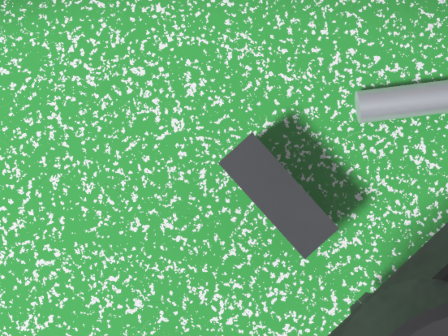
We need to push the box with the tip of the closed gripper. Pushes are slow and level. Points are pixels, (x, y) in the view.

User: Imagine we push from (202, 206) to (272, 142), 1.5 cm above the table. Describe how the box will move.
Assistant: It slides, and turns clockwise by about 50° (seen from above).
